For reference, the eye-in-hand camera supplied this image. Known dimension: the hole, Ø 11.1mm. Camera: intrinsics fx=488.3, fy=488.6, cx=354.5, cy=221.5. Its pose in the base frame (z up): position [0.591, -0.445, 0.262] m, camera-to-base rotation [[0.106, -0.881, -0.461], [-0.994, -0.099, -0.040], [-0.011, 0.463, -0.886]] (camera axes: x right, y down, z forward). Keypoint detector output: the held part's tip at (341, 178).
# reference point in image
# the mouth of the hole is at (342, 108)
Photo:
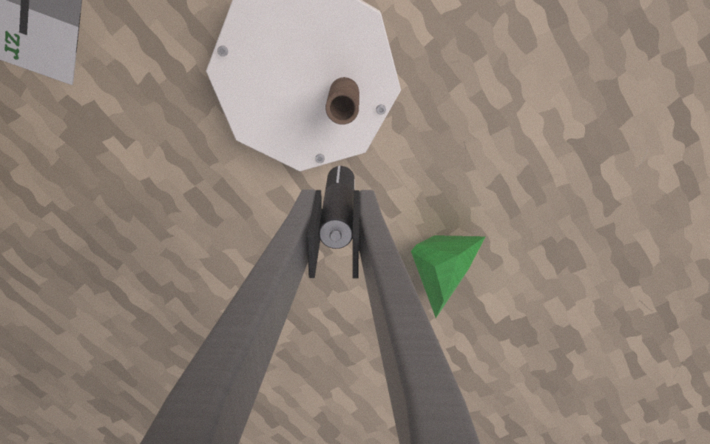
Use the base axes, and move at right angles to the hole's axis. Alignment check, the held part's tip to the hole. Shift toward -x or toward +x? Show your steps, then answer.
Move to the right ≈ -2.6 mm, along [-0.01, -1.00, 0.00]
Move away from the viewer ≈ -15.1 mm, along [-1.00, 0.01, 0.00]
x: -2.6 × -0.01 + -15.1 × -1.0 = 15.1 mm
Final answer: +x
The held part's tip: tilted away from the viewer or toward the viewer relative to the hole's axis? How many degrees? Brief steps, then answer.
Tip at (341, 178)
30 mm back along its center line: (337, 213)
If it were straight, that would be at (337, 213)
The difference has a component of 0.0 px away from the viewer
At about 2.74 px/mm, that's 0.0 / 2.74 = 0.0 mm
Its rear end leans asin(0.0 / 30) = 0° that way
Final answer: 0 degrees
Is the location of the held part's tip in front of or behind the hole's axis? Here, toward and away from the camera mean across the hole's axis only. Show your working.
Tip at (341, 178), hole at (342, 108)
Gap along the axis ≈ 44.1 mm
Pushed straight in, it lands at (344, 141)
Its miss has a component of 32.6 px away from the viewer
Scale that way ≈ 2.16 px/mm
Offset = 32.6 / 2.16 = 15.1 mm
Final answer: Behind
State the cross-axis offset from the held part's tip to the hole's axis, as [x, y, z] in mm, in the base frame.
[15.2, 2.5, 0.0]
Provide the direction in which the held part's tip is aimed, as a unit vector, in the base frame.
[0.00, 0.00, -1.00]
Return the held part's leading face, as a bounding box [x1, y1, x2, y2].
[327, 165, 354, 190]
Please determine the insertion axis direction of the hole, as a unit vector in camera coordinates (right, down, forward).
[0.01, -0.46, 0.89]
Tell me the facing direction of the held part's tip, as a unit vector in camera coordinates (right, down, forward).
[0.01, -0.46, 0.89]
